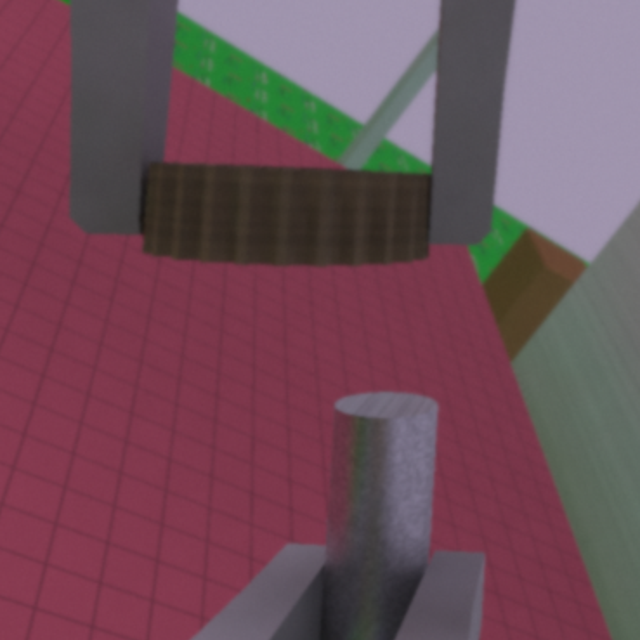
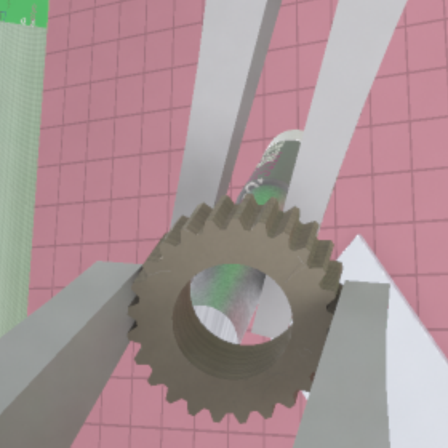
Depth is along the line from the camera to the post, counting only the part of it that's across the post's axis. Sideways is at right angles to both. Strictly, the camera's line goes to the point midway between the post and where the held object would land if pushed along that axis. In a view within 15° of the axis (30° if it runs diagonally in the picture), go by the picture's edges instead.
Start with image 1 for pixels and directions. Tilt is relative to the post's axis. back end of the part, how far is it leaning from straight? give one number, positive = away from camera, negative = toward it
+2°
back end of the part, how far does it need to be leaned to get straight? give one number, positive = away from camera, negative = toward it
-2°
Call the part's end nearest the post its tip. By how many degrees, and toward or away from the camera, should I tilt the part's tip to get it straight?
2 degrees, away from the camera.
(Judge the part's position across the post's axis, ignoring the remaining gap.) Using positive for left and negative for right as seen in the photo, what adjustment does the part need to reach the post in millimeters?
-12.4 mm
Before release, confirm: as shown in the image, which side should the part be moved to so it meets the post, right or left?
Right
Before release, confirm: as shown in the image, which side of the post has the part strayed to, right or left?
Left
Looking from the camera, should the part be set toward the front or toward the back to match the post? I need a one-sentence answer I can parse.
It should be set toward the back.
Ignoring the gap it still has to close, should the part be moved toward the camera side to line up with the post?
No
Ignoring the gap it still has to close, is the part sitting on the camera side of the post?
Yes
